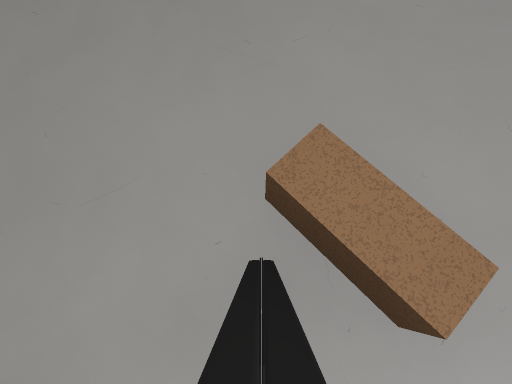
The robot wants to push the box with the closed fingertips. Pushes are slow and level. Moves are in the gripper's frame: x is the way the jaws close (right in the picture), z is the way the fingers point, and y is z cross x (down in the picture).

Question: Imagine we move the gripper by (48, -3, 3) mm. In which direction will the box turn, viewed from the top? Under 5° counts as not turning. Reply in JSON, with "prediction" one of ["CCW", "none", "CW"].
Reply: {"prediction": "CCW"}

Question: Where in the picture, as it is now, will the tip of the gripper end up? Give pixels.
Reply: (375, 258)

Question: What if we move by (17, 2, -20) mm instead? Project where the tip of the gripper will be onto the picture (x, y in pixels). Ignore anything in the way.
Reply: (309, 313)

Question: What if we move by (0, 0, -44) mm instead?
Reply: (261, 381)
